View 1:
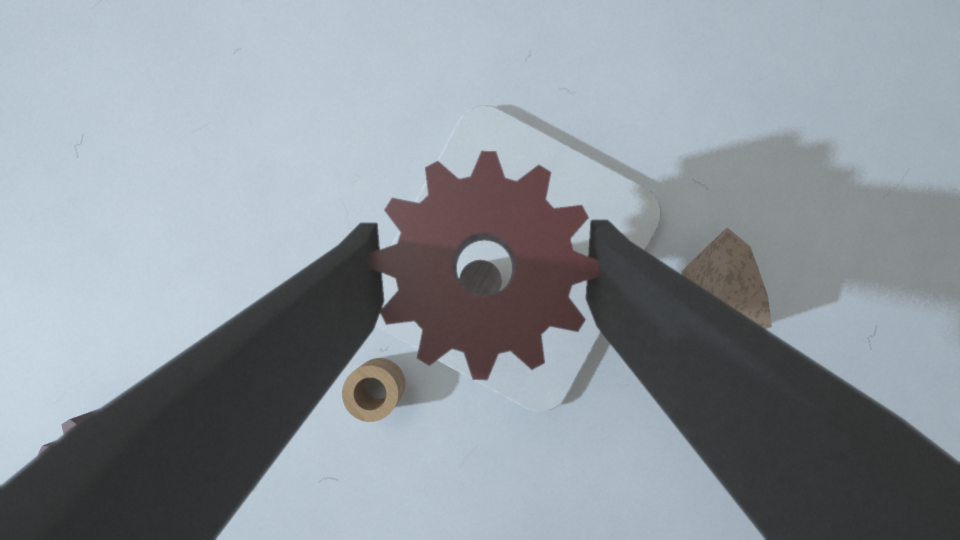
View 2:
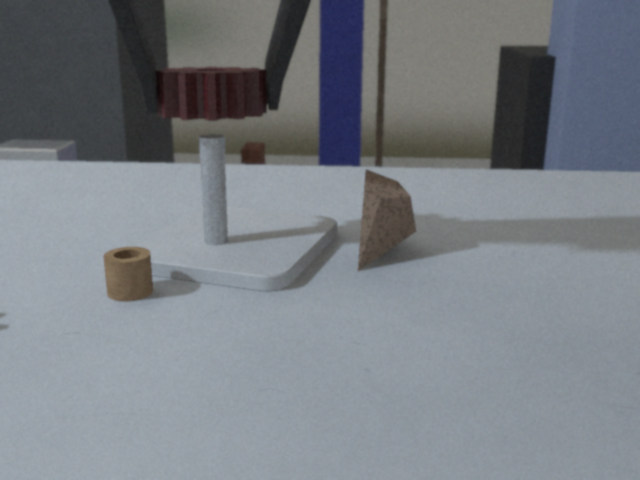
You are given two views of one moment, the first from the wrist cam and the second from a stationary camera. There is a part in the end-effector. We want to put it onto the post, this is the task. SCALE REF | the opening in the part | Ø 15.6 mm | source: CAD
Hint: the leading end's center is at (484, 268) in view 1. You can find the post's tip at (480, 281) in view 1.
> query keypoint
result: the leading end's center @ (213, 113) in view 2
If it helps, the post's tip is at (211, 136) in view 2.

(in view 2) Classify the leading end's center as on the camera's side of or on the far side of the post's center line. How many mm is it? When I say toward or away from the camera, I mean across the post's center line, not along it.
far side, 3.9 mm
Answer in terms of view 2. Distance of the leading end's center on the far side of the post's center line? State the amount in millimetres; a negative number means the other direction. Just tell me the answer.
3.9
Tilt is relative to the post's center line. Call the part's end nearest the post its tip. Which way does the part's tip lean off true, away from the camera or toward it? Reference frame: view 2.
Toward
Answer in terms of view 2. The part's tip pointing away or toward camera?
toward
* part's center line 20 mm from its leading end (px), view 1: (484, 264)
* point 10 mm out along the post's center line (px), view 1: (479, 281)
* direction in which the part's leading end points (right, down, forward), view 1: [0.00, 0.05, 1.00]
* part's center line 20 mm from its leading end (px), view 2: (211, 74)
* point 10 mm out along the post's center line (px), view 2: (210, 117)
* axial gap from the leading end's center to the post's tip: 11.0 mm
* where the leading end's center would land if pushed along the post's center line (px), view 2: (214, 134)
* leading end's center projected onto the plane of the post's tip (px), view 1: (484, 268)
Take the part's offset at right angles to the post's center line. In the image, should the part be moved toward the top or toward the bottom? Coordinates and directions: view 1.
Bottom
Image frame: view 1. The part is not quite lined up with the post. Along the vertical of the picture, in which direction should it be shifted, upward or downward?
Downward
